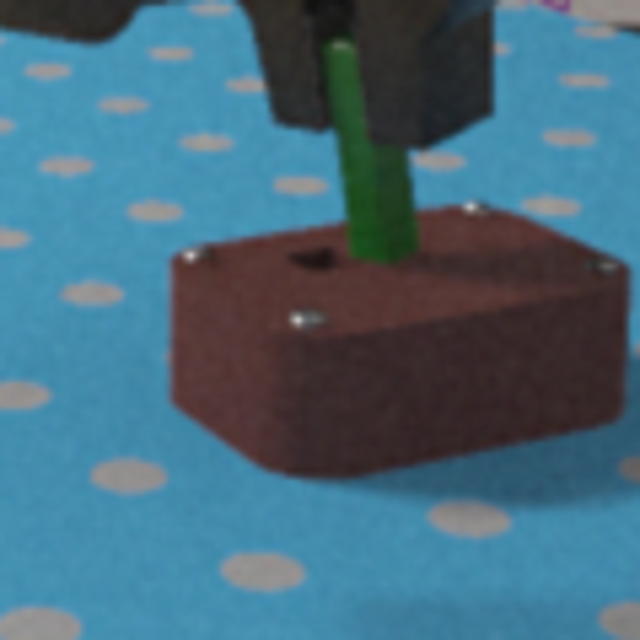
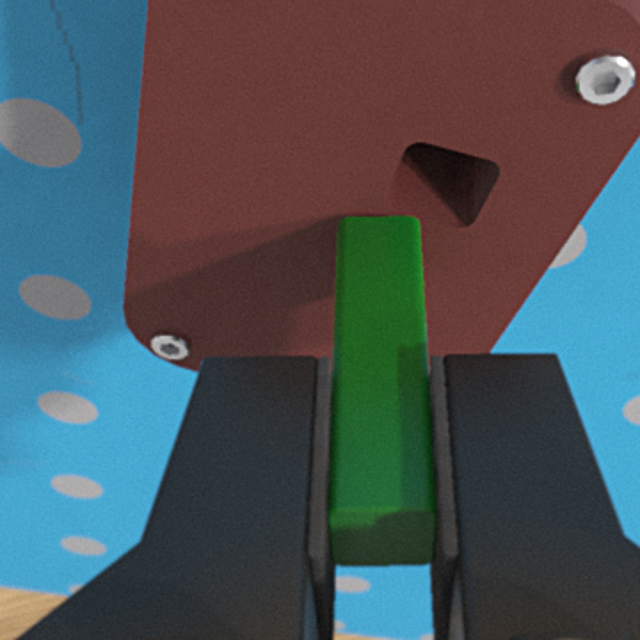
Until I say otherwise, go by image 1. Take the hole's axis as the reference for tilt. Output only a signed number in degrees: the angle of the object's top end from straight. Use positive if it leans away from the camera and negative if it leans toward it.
-4
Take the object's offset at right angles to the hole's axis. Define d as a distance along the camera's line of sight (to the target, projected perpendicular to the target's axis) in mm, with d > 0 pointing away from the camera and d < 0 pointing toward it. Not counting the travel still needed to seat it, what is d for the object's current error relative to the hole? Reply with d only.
2.0
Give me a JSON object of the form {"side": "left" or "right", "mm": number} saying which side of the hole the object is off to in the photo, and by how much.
{"side": "right", "mm": 8.5}
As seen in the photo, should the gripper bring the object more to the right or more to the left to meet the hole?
It should bring it more to the left.
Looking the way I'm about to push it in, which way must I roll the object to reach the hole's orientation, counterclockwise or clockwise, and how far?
Clockwise, 17°.
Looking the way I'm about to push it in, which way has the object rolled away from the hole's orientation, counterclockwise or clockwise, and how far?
Counterclockwise, 17°.
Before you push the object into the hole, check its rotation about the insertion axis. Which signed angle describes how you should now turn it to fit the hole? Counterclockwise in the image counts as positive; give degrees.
-17°
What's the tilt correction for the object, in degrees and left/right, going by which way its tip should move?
8° left
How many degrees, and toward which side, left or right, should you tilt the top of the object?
8 degrees, right
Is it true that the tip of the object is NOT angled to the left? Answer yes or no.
yes
